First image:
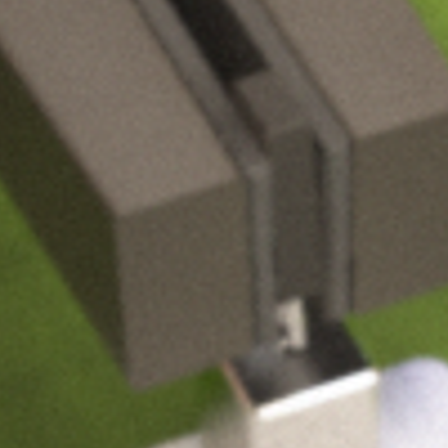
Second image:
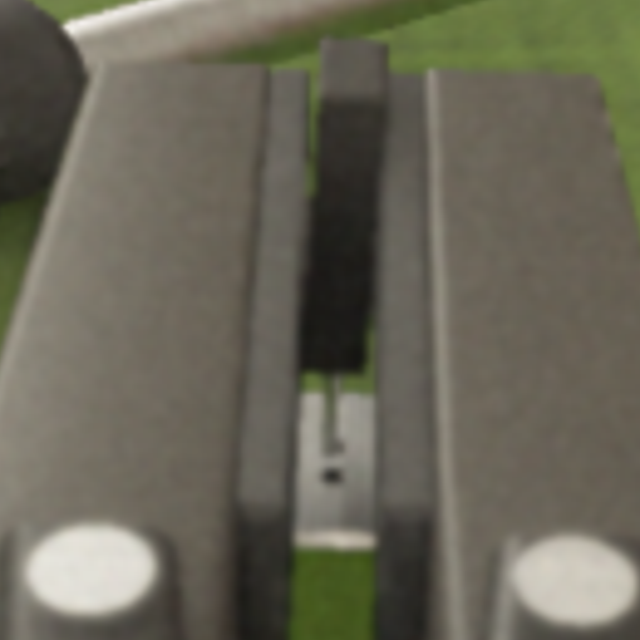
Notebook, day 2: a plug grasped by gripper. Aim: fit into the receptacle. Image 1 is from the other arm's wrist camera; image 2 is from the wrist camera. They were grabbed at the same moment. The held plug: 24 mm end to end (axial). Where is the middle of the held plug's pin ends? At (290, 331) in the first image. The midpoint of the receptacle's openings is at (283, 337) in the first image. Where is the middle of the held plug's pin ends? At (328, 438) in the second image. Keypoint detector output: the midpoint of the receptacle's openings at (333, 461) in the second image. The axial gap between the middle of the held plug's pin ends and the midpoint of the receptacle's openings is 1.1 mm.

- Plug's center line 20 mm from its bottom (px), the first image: (274, 142)
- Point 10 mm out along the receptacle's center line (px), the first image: (279, 245)
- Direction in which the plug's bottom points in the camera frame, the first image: [0.02, 0.68, 0.74]
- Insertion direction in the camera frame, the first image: [-0.01, 0.69, 0.73]
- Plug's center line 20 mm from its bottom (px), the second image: (349, 135)
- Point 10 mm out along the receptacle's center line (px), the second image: (337, 315)
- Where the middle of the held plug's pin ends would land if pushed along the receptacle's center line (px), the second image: (328, 453)
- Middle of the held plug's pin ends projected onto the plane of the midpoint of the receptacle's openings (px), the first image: (290, 341)
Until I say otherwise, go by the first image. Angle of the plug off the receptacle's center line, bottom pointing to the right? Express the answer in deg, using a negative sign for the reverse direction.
2
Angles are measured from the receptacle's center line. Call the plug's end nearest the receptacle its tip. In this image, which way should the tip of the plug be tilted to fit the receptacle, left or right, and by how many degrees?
Left, 2 degrees
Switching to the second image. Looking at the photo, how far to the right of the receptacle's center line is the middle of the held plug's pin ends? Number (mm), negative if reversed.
-0.3
